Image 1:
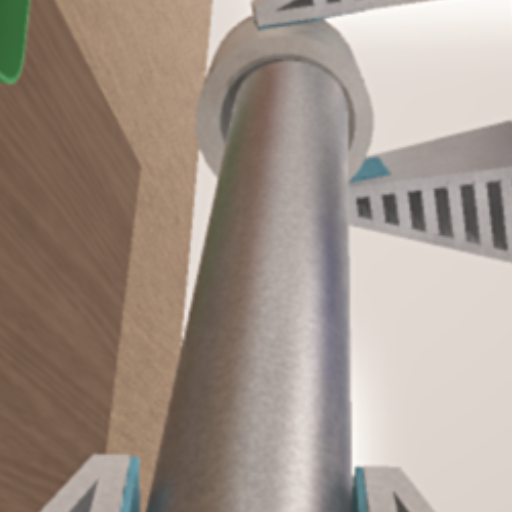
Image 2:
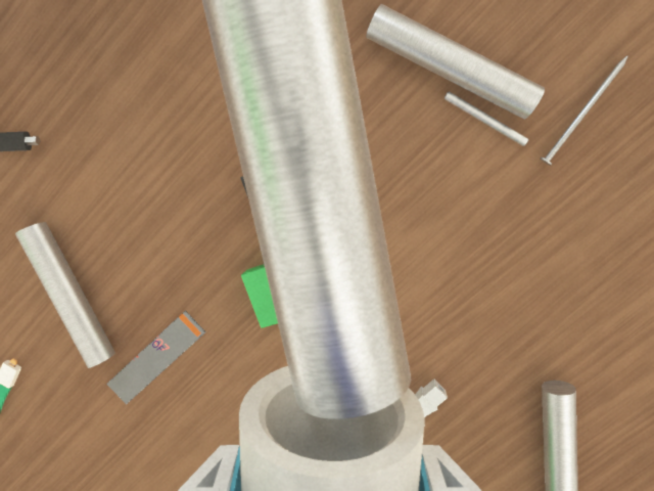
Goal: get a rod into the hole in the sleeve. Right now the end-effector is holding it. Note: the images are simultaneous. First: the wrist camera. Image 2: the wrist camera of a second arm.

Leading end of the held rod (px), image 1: (290, 112)
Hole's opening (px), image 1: (284, 123)
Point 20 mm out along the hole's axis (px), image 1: (284, 154)
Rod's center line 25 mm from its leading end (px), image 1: (283, 187)
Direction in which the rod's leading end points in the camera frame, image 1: [0.08, -0.44, 0.89]
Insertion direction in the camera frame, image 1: [0.03, -0.22, 0.98]
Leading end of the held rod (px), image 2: (352, 384)
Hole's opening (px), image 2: (331, 408)
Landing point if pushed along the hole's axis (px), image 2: (351, 414)
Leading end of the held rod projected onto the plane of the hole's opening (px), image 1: (290, 104)
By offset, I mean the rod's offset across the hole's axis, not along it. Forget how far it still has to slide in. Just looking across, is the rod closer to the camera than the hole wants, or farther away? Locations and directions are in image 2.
closer
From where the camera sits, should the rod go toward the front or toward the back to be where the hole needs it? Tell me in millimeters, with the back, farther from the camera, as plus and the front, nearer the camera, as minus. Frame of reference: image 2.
+1.5 mm
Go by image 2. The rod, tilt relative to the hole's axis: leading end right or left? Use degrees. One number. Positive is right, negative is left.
+13
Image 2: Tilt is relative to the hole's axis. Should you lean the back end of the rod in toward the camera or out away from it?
toward
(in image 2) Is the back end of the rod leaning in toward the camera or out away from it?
away
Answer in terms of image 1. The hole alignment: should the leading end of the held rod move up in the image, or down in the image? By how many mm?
3.8 mm down
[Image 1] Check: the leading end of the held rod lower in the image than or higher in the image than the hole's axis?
Higher
